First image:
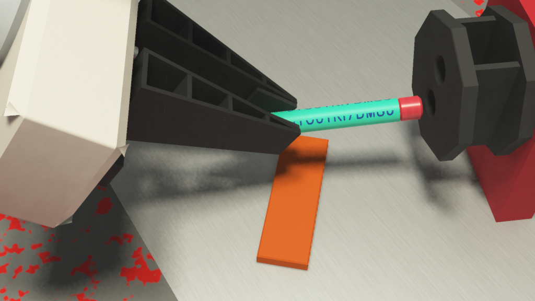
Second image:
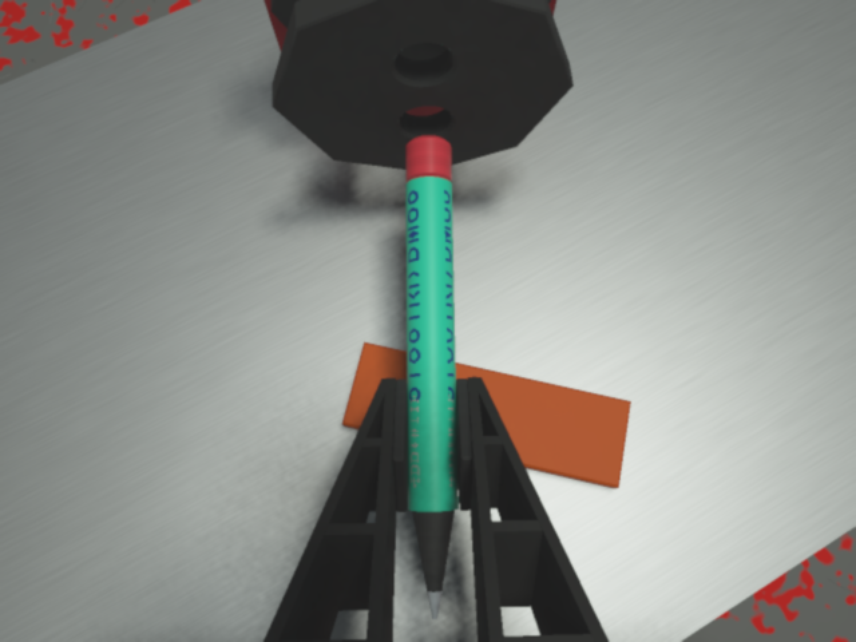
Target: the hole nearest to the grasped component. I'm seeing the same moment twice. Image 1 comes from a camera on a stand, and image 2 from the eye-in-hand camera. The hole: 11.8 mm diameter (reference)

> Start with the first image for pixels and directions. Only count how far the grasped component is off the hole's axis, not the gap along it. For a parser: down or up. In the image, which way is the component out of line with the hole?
down

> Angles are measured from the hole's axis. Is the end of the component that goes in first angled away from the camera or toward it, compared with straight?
toward

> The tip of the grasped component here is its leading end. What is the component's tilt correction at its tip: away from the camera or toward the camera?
The tip needs 8° away from the camera.

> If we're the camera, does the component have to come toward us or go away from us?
toward us
